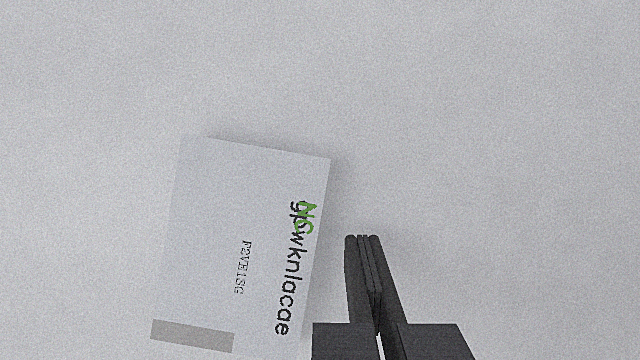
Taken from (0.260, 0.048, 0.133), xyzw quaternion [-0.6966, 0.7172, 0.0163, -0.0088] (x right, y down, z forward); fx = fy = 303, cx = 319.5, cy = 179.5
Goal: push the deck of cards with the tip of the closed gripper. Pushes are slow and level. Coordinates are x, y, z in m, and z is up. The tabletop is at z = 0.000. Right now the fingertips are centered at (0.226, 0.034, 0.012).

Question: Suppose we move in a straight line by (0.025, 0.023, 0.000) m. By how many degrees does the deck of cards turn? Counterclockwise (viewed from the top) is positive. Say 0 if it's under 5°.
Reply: 21
